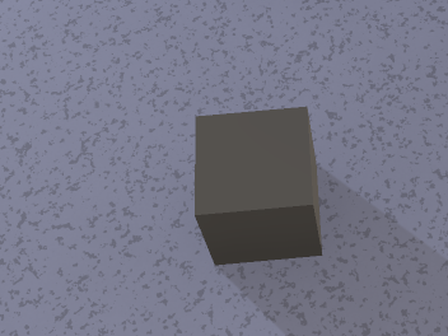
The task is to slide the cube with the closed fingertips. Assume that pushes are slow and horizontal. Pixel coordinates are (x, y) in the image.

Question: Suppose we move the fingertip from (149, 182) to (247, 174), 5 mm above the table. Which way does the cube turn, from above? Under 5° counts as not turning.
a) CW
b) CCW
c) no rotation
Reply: a
